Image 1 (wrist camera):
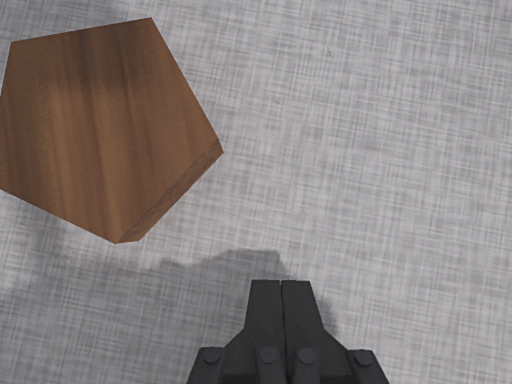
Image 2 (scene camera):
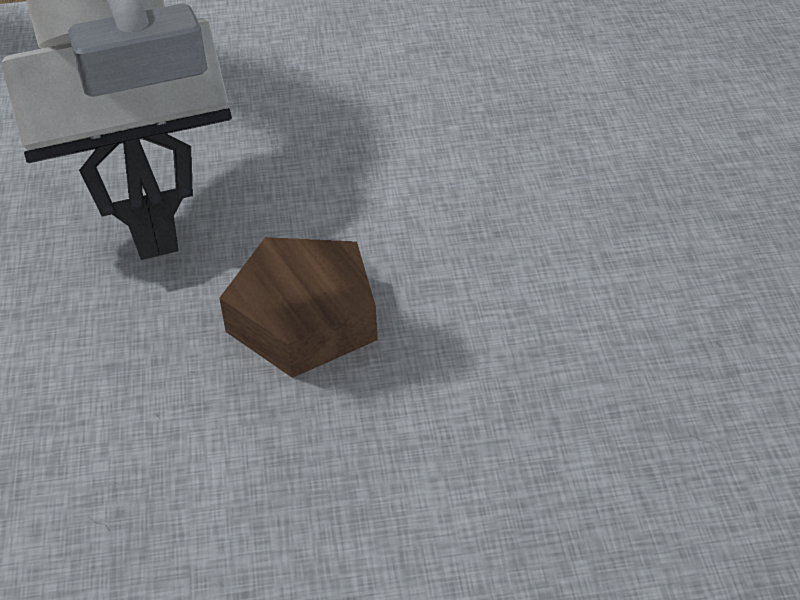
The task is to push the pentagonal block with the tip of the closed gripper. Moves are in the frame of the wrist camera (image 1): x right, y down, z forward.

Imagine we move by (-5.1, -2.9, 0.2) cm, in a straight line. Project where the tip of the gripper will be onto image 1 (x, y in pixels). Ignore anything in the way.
(136, 214)

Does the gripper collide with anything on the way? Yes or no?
Yes
